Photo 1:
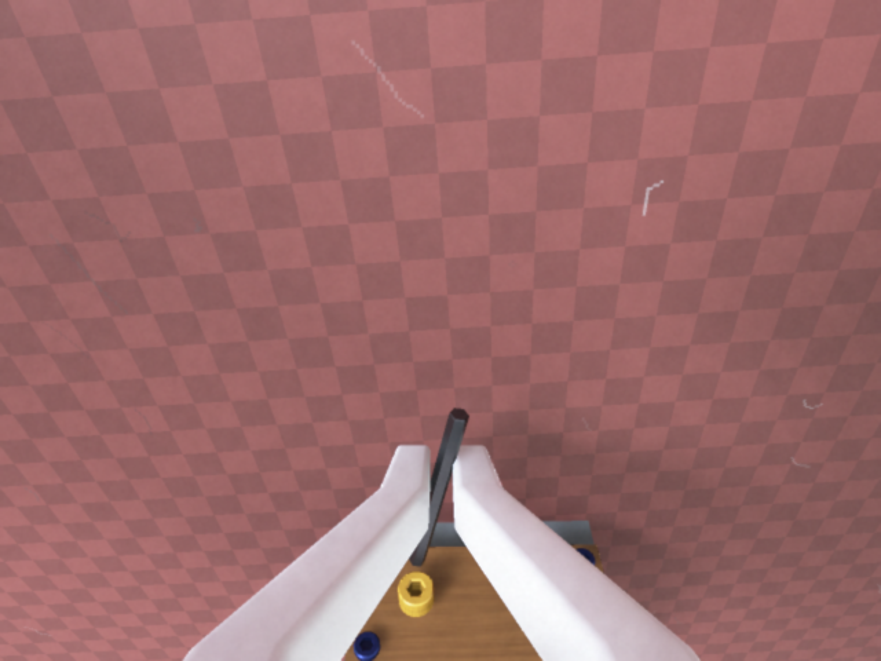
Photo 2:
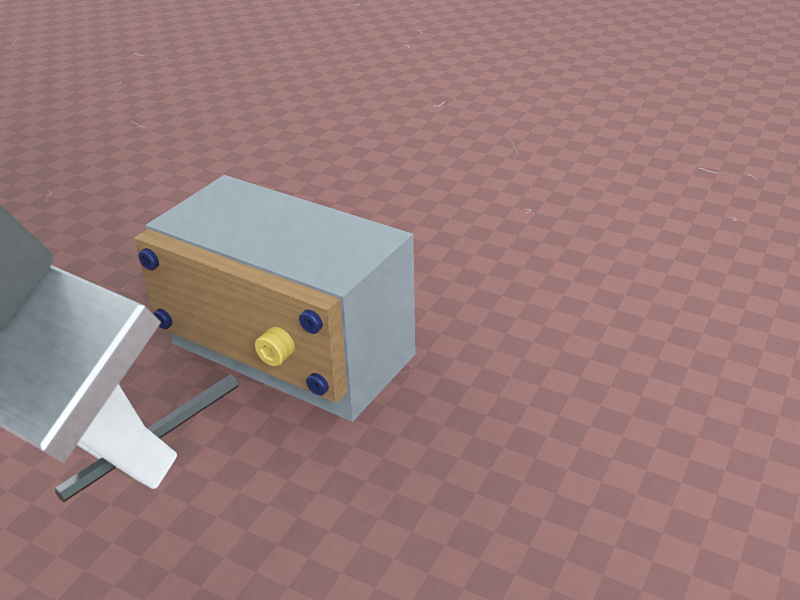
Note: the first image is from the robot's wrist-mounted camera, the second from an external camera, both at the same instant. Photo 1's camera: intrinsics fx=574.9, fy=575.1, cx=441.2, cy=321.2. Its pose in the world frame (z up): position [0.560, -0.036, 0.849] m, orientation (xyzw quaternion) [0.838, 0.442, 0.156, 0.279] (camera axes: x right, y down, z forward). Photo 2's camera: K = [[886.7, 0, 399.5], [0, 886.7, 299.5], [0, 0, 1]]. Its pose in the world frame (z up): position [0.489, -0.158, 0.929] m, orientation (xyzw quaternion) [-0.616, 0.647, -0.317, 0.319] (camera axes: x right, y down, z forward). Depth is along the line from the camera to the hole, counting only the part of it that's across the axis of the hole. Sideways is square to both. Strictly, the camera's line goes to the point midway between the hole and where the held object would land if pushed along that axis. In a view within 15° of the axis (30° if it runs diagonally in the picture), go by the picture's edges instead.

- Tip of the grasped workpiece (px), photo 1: (416, 560)
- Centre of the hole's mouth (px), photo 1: (415, 587)
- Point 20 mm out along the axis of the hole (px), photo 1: (413, 546)
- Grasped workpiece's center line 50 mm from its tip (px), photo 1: (456, 424)
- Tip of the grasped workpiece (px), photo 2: (234, 380)
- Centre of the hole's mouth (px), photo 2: (267, 352)
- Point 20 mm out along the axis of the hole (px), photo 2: (220, 394)
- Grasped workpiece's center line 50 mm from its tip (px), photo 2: (70, 488)
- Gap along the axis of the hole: 13.4 mm
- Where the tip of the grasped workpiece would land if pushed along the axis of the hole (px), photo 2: (266, 352)
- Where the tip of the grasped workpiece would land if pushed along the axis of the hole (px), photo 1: (418, 587)
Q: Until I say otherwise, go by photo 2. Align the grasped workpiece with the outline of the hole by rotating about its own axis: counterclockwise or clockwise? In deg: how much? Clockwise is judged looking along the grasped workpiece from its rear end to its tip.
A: Counterclockwise, 1°
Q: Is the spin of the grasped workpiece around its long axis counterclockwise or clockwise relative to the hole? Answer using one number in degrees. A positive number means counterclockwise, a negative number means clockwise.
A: -1
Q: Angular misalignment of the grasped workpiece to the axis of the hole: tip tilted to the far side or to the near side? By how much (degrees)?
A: Near side, 8°
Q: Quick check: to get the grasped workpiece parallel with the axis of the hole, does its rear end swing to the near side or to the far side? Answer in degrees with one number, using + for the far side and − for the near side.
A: -8
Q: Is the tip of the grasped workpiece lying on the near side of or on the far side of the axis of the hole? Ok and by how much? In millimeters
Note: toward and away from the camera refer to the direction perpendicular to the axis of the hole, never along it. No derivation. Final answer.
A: Far side, 0.4 mm
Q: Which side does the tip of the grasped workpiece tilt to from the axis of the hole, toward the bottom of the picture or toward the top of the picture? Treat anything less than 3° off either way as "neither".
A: Down
